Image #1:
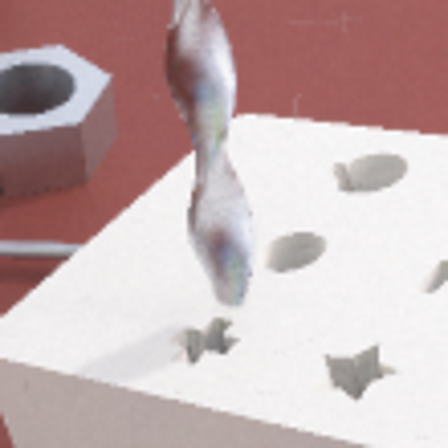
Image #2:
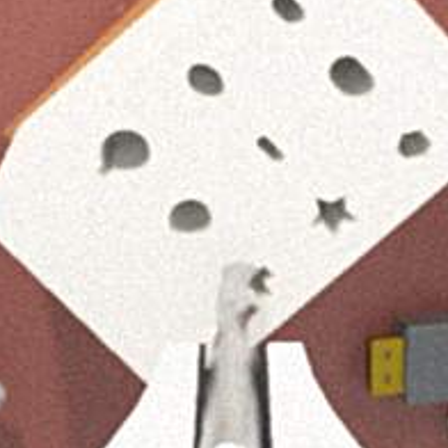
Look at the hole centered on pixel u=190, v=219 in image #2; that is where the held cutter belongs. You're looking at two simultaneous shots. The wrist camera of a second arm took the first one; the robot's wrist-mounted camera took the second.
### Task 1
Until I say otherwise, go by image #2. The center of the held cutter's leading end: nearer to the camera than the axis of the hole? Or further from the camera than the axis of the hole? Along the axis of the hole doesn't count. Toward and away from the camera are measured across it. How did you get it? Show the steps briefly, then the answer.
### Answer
Image #2: leading end at [239, 270], hole at [190, 219]
Image #1: leading end at [229, 294], hole at [292, 251]
Let g be the gap along the axis, d the offset away from image #2's camera, and s the offset to the right in image #2
s ≈ 8.8 mm
In image #2 it looks 9.8 mm out along the axis: 0.43 g + 0.9 d - 0.05 s = 9.8
In image #1 it looks -2.8 mm out along the axis: 0.86 g - 0.08 d - 0.51 s = -2.8
Solving: g = 2.9 mm, d = 10.0 mm
Answer: Further
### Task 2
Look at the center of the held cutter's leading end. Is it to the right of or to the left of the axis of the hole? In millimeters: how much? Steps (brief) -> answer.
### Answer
Leading end at [239, 270], hole at [190, 219]
Gap along the axis ≈ 3.0 mm
Pushed straight in, it lands at [238, 263]
Its miss has a component of 45.1 px to the right
Scale that way ≈ 5.1 px/mm
Offset = 45.1 / 5.1 = 8.8 mm
Answer: 8.8 mm right
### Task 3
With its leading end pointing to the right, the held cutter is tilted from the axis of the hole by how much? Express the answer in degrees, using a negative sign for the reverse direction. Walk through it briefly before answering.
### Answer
Leading end at [239, 270]
50 mm back along its center line: [232, 394]
If it were straight, that would be at [259, 443]
The difference has a component of 23.1 px to the left
At about 6.97 px/mm, that's 23.1 / 6.97 = 3.3 mm
Its back end leans asin(3.3 / 50) = 4° that way, so its leading end points to the right
Answer: +4
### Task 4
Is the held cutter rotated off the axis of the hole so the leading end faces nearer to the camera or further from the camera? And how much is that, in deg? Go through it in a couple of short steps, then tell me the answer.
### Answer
Leading end at [239, 270]
50 mm back along its center line: [232, 394]
If it were straight, that would be at [259, 443]
The difference has a component of 48.8 px nearer to the camera
At about 6.28 px/mm, that's 48.8 / 6.28 = 7.8 mm
Its back end leans asin(7.8 / 50) = 9° that way, so its leading end points further from the camera
Answer: 9 degrees further
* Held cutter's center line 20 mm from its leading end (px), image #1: [208, 135]
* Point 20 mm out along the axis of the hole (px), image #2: [191, 270]
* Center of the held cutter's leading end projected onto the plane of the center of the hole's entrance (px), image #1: [235, 315]
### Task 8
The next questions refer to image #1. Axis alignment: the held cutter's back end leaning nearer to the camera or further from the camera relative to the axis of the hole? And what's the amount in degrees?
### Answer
5 degrees further
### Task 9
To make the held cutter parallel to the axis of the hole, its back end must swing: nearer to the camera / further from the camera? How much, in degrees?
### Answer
5 degrees nearer
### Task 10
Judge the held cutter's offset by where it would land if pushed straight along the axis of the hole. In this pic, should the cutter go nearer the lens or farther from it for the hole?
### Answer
Farther
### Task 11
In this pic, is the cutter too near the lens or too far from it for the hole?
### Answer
Too near
